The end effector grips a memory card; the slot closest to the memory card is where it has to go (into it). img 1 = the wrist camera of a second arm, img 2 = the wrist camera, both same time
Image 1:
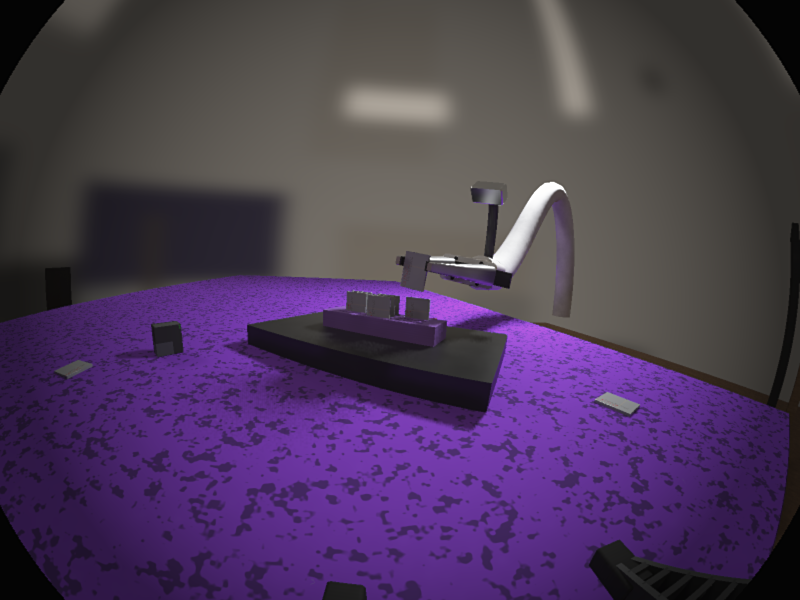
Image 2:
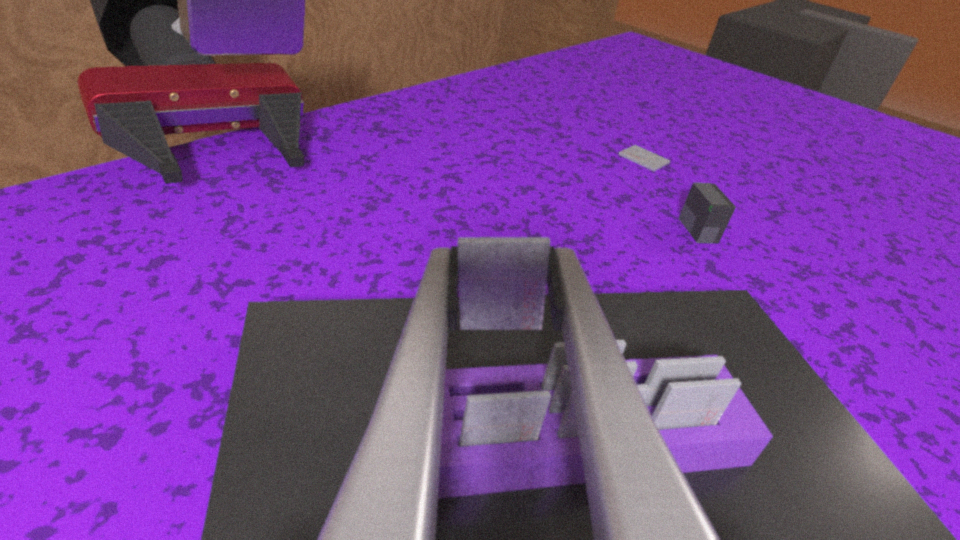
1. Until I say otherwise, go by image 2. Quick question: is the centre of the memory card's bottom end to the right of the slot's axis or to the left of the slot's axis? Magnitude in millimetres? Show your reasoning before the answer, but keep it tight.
Bottom at (501, 327), slot at (487, 388)
Gap along the axis ≈ 28.5 mm
Pushed straight in, it lands at (487, 389)
Its miss has a component of 0.5 px to the right
Scale that way ≈ 3.05 px/mm
Offset = 0.5 / 3.05 = 0.2 mm
=> 0.2 mm right
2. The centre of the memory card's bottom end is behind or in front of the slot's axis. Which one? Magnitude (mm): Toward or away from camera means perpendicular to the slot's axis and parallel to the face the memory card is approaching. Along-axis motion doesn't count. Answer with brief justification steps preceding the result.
Image 2: bottom at (501, 327), slot at (487, 388)
Image 1: bottom at (411, 289), slot at (408, 321)
Let g be the gap along the axis, d the offset away from image 2's camera, and s the offset to the right in image 2
s ≈ 0.2 mm
In image 2 it looks 18.2 mm out along the axis: 0.66 g + 0.75 d = 18.2
In image 1 it looks 28.0 mm out along the axis: 0.98 g - 0.14 d + 0.13 s = 28.0
Solving: g = 28.4 mm, d = -0.8 mm
=> 0.8 mm in front
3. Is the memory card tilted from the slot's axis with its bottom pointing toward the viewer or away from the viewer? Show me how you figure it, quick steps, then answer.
If it were straight, the memory card would be seen about 47° from end-on
It's seen about 45° from end-on
Its top leans 47 - 45 = 2° toward the viewer, so its bottom points away from the viewer
=> away
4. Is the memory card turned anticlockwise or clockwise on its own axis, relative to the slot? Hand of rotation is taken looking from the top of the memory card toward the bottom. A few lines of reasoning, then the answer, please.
Across its bottom, its midline runs from (460, 327) to (541, 327)
Matched to the slot, that would run from (461, 332) to (540, 322)
So it's rolled about 11° clockwise
=> clockwise
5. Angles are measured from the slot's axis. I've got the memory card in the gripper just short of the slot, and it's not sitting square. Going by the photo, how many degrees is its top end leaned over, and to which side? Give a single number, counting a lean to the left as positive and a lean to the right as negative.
7°
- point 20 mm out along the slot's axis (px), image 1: (410, 298)
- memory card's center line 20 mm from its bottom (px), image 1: (415, 266)
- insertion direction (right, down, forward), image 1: [-0.06, 0.99, 0.12]
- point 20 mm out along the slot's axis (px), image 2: (496, 345)
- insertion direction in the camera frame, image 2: [-0.13, 0.78, 0.61]
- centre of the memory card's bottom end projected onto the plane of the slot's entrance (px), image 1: (409, 321)
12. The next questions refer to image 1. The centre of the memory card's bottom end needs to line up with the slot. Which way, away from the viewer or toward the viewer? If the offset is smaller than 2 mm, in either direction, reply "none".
none
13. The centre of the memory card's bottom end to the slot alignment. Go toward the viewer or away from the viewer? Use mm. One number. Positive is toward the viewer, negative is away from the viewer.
0.5
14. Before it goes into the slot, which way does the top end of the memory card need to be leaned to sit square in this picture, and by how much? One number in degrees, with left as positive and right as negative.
7°
